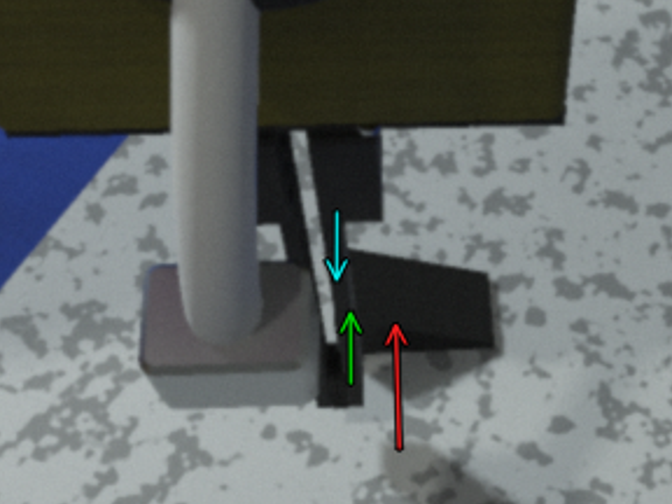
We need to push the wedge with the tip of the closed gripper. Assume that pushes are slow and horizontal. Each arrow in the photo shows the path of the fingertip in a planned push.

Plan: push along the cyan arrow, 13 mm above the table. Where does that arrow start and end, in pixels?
From (336, 211) to (336, 279)

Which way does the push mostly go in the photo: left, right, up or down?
down

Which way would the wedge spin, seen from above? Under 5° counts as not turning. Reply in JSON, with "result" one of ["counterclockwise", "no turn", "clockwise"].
{"result": "counterclockwise"}
